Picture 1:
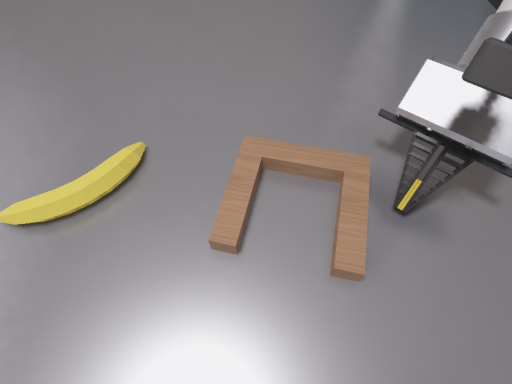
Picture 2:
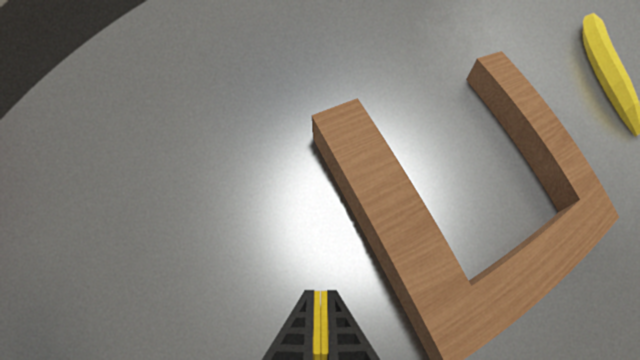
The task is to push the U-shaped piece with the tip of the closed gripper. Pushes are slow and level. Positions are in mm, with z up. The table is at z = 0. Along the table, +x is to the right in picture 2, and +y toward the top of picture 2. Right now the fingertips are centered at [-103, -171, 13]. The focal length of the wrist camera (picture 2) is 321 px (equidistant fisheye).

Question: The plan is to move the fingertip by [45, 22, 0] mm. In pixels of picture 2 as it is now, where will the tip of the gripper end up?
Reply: [423, 241]

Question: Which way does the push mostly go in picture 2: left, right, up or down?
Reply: right

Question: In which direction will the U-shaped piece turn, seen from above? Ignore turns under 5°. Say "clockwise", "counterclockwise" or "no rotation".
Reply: no rotation
